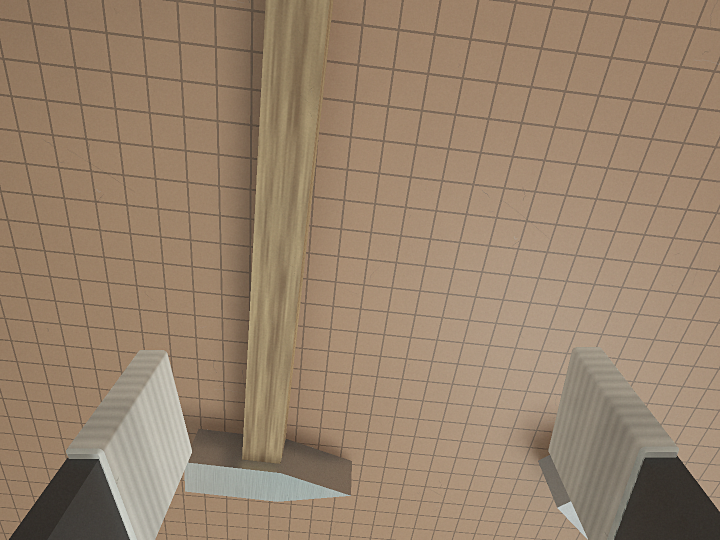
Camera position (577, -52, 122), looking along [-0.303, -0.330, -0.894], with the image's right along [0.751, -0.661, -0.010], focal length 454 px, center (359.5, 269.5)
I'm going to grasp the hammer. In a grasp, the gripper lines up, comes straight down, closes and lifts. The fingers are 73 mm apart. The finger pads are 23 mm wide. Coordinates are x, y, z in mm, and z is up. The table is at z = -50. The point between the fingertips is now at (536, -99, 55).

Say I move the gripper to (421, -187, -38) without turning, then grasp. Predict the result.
A finger hits the hammer on the way in.

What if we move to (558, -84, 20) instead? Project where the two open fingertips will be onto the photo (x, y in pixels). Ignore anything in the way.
(241, 215) and (550, 212)

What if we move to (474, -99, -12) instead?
(140, 357) and (337, 356)

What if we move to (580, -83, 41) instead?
(293, 175) and (699, 170)

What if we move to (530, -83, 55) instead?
(97, 369) and (484, 366)
